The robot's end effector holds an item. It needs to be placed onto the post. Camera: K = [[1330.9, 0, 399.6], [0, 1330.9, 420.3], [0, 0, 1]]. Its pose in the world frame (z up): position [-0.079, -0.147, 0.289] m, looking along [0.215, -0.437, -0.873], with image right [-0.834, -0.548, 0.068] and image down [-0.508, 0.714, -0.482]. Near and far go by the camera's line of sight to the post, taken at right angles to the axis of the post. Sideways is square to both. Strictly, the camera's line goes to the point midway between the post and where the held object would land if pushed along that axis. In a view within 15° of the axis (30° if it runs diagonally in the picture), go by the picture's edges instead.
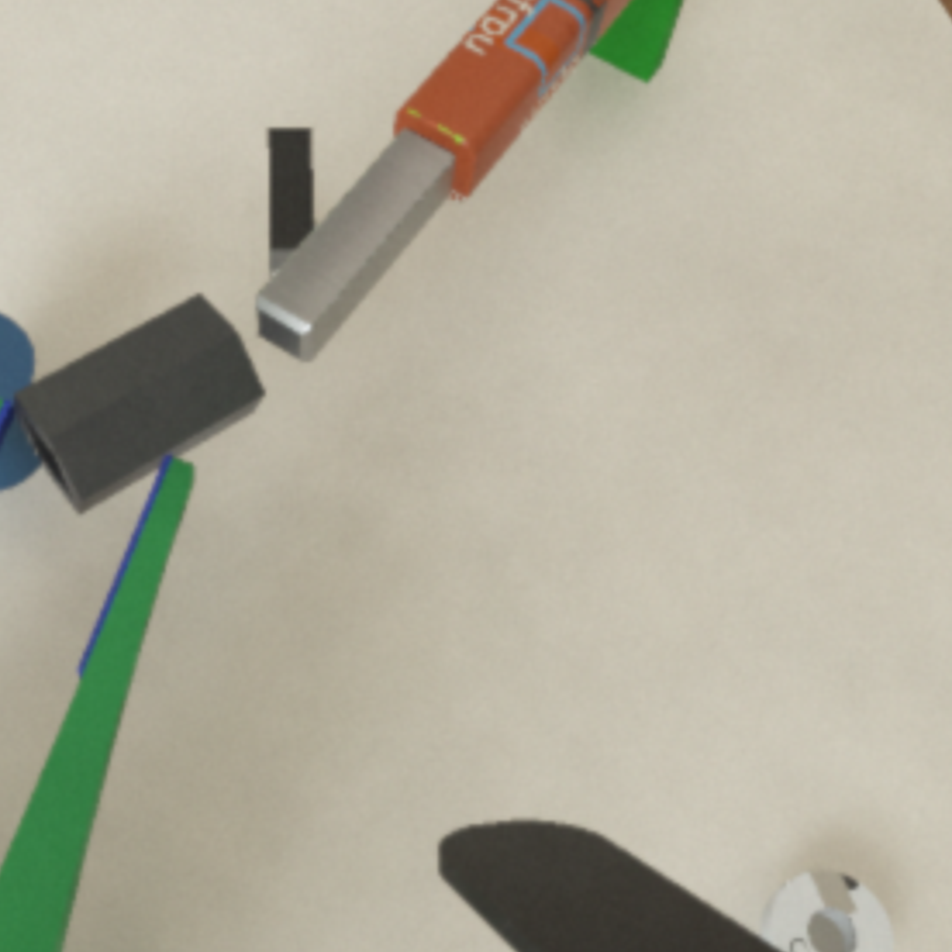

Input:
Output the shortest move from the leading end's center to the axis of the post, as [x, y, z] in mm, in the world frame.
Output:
[-8.9, 0.0, 9.2]
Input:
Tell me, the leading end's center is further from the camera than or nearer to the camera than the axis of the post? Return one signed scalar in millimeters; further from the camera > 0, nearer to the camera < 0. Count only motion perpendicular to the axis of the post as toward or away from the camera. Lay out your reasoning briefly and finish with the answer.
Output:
Leading end at [228, 353], post at [279, 334]
Gap along the axis ≈ 4.3 mm
Pushed straight on, it lands at [242, 337]
Its miss has a component of 26.4 px further from the camera
Scale that way ≈ 2.24 px/mm
Offset = 26.4 / 2.24 = 11.8 mm
Answer: 11.8
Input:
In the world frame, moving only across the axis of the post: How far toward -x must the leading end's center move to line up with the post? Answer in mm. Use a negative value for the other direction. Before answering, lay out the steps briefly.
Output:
Move to the right ≈ 4.9 mm, along [-0.93, 0.00, -0.37]
Move further from the camera ≈ -11.8 mm, along [0.37, 0.00, -0.93]
x: 4.9 × -0.93 + -11.8 × 0.37 = -8.9 mm
Answer: 8.9
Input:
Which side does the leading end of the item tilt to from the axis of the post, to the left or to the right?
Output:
Right
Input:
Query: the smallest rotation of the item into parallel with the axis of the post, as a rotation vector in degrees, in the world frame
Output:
[-1, 0, 20]
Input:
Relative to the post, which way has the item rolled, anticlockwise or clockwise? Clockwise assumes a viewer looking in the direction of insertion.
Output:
Anticlockwise
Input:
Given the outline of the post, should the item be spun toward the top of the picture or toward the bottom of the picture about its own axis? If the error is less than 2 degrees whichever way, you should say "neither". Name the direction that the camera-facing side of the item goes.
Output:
Down
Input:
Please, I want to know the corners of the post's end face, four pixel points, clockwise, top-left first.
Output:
[255, 304], [302, 333], [302, 363], [256, 335]
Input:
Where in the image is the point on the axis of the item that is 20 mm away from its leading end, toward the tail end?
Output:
[138, 404]
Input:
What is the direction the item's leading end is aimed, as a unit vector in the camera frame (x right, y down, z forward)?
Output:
[0.79, -0.49, 0.36]
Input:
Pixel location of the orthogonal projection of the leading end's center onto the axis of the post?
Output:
[265, 350]
